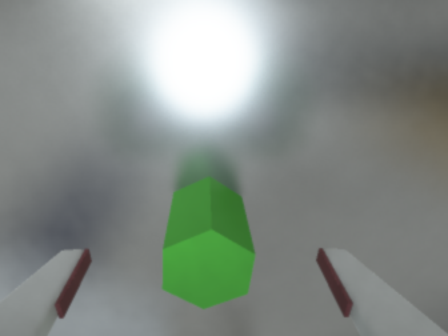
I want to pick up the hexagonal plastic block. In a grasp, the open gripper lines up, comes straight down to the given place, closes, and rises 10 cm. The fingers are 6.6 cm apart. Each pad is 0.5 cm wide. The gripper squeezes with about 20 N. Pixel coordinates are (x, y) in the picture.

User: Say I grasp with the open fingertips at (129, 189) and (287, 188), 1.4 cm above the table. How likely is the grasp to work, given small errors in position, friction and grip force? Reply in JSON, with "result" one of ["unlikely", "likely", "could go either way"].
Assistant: {"result": "unlikely"}
